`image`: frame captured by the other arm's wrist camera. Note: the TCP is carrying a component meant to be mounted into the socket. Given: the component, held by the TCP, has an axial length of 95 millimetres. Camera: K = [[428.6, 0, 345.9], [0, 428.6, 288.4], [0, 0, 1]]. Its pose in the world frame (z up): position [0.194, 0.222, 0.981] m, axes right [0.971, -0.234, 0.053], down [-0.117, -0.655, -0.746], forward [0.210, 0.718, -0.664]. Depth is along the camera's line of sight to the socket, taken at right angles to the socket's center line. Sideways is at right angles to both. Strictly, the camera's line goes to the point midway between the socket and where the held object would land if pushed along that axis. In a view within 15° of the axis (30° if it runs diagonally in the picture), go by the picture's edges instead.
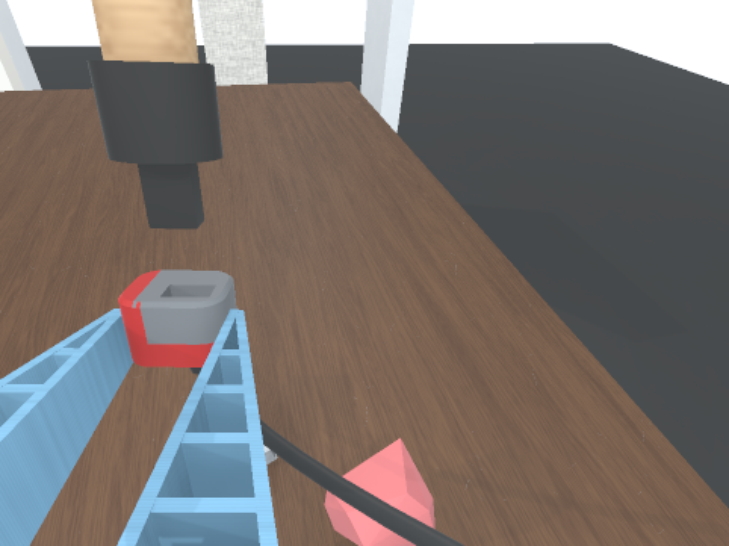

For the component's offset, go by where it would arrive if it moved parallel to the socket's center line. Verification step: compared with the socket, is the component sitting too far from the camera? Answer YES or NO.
YES

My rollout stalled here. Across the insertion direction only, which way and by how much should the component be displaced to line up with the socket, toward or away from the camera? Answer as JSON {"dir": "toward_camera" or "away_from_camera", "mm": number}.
{"dir": "toward_camera", "mm": 2}

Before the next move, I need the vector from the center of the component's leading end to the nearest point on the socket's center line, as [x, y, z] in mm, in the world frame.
[0.5, -2.1, 0.6]

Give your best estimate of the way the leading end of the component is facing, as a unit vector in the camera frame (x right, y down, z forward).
[-0.02, 0.90, 0.45]

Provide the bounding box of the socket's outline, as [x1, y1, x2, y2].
[159, 284, 216, 297]

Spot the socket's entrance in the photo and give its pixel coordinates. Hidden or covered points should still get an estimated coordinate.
(188, 290)

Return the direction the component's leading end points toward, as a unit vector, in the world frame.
[-0.03, -0.26, -0.96]

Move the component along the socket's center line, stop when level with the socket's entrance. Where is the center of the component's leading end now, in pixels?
(187, 287)

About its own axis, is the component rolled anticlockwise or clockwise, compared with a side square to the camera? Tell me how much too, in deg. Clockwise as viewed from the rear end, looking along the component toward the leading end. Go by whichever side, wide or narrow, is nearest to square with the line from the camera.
21° clockwise

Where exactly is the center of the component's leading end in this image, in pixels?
(177, 225)

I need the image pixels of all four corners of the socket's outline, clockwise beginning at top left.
(169, 284), (216, 285), (209, 297), (159, 297)

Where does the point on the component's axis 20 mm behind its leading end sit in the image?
(164, 142)

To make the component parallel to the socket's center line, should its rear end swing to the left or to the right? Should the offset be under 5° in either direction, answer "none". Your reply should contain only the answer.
none

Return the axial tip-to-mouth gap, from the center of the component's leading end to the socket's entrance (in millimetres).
18

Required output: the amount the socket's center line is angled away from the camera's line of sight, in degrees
65
